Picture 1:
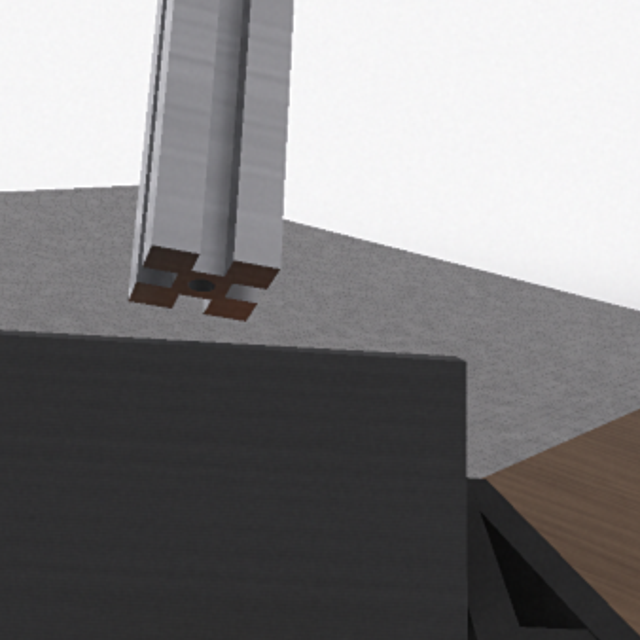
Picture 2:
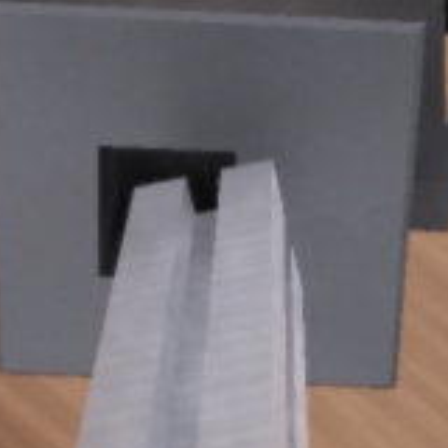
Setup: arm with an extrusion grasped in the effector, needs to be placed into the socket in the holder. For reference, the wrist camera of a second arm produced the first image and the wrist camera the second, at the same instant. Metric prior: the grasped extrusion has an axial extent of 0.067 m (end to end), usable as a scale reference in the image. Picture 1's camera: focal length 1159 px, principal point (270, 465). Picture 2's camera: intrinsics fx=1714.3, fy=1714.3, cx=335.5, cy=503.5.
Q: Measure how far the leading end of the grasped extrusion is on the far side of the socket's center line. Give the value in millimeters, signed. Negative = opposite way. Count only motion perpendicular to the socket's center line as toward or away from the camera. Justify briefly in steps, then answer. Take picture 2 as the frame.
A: Picture 2: tip at (219, 239), socket at (166, 215)
Picture 1: tip at (201, 285), socket at (249, 424)
Let g be the gap along the axis, d the offset away from picture 2's camera, and s the offset to the right in picture 2
s ≈ 4.2 mm
In picture 2 it looks 1.0 mm out along the axis: 0.33 g + 0.94 d - 0.04 s = 1.0
In picture 1 it looks 10.7 mm out along the axis: 0.94 g - 0.34 d - 0.04 s = 10.7
Solving: g = 10.7 mm, d = -2.5 mm
Answer: -2.5

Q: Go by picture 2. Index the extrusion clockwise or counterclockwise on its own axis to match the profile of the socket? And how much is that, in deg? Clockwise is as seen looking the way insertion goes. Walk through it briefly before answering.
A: Across its tip, its midline runs from (152, 253) to (287, 225)
Matched to the socket, that would run from (150, 236) to (288, 242)
So it's rolled about 15° counterclockwise
Answer: Clockwise, 15°
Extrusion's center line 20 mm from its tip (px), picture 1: (217, 71)
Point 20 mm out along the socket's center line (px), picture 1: (262, 198)
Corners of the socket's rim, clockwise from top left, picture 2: (97, 145), (237, 152), (233, 282), (98, 276)
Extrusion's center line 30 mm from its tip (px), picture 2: (204, 420)
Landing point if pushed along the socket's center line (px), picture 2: (223, 192)
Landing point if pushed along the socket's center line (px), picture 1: (192, 411)

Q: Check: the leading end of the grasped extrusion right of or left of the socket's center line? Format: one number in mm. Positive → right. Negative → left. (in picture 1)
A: -4.4
